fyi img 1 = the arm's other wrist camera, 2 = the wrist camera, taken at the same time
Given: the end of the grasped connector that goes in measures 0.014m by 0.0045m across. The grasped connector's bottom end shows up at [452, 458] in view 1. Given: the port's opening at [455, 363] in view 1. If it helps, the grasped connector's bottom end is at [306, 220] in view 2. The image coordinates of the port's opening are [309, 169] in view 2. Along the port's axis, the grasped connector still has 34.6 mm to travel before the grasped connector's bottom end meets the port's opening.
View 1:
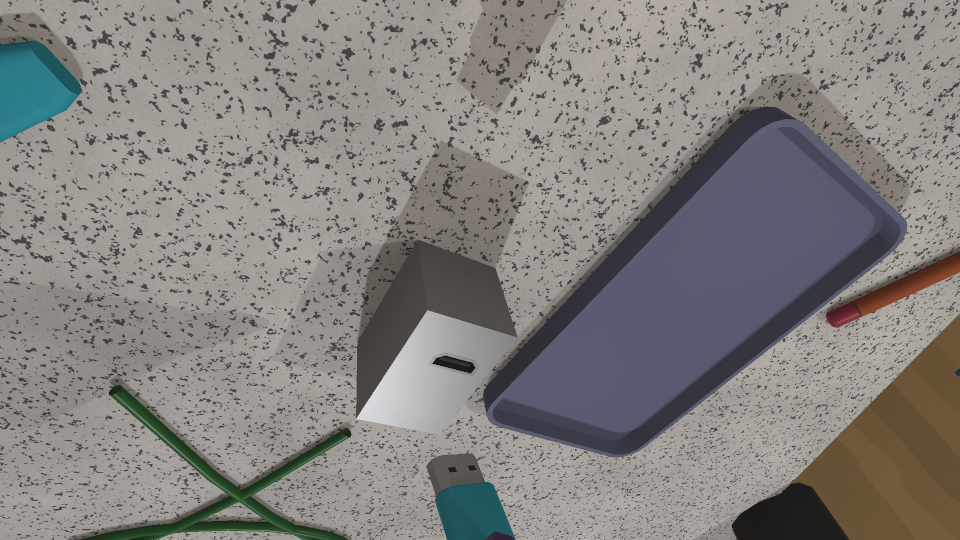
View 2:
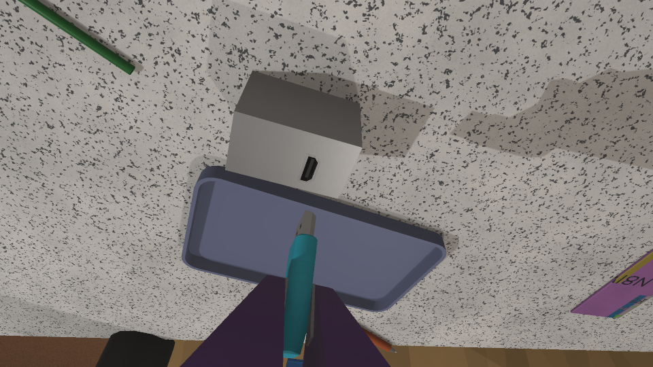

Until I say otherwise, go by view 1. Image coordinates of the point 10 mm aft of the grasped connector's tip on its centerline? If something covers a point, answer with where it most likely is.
[465, 495]
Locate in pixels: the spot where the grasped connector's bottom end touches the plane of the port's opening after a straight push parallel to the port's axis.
[438, 359]
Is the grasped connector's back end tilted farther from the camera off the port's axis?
Yes
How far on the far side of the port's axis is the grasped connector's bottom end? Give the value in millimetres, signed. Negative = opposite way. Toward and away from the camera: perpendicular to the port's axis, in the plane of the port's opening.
-3.6
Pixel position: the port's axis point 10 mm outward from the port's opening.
[459, 388]
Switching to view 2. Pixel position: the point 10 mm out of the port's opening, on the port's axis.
[307, 185]
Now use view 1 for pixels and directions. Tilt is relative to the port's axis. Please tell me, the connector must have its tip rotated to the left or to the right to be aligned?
To the right.
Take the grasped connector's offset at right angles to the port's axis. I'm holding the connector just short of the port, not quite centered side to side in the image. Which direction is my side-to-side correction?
Rightward.
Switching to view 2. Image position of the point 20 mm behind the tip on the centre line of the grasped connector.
[298, 275]
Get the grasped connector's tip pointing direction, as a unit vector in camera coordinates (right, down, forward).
[0.09, -0.82, 0.57]
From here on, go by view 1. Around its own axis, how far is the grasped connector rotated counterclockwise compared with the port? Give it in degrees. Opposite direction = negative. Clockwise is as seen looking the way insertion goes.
1
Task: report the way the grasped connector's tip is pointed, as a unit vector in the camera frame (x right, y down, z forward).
[-0.36, -0.66, 0.66]
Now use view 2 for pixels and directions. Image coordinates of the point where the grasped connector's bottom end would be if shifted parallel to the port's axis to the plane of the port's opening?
[313, 159]
